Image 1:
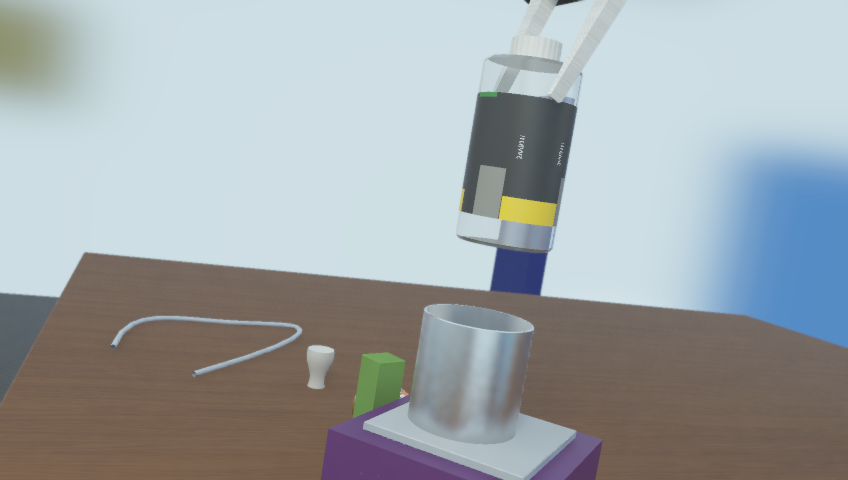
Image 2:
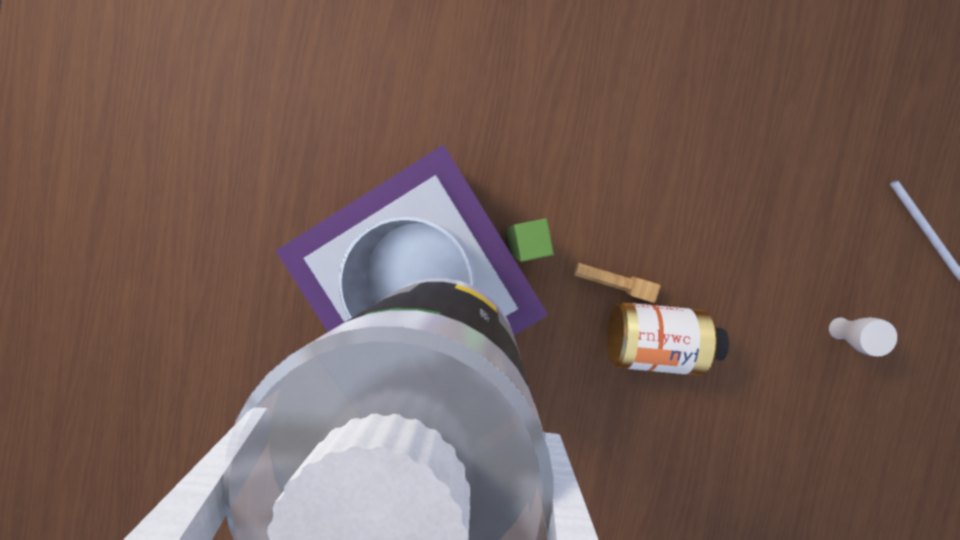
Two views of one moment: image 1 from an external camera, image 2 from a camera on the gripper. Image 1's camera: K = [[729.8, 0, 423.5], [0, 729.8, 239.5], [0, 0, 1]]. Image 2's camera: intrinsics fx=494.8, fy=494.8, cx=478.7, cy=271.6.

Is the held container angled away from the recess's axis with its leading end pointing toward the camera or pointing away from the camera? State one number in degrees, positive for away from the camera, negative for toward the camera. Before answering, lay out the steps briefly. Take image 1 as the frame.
If it were straight, the held container would be seen about 85° from end-on
It's seen about 85° from end-on
Its back end leans 85 - 85 = 0°
Answer: 0
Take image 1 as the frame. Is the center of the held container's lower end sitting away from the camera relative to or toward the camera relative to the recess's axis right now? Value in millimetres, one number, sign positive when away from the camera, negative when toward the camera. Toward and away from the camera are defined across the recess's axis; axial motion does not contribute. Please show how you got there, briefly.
Leading end at (502, 244), recess at (479, 317)
Gap along the axis ≈ 36.3 mm
Pushed straight in, it lands at (491, 310)
Its miss has a component of 9.2 px away from the camera
Scale that way ≈ 0.35 px/mm
Offset = 9.2 / 0.35 = 26.3 mm
Answer: +26.3
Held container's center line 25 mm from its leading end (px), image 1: (510, 198)
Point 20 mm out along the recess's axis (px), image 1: (485, 278)
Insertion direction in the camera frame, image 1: [-0.16, 0.98, 0.10]
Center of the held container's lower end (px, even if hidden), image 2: (439, 353)
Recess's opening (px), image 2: (405, 284)
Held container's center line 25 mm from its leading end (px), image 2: (432, 372)
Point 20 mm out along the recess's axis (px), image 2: (397, 289)
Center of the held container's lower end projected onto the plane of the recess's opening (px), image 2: (447, 333)
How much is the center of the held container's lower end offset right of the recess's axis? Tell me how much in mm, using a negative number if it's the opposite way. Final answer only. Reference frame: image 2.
+17.6
